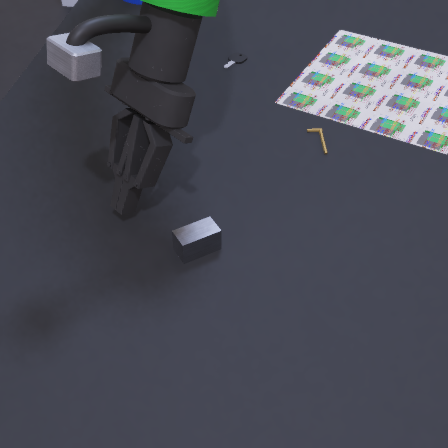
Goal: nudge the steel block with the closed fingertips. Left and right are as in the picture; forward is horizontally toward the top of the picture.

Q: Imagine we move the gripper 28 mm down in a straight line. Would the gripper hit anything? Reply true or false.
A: true
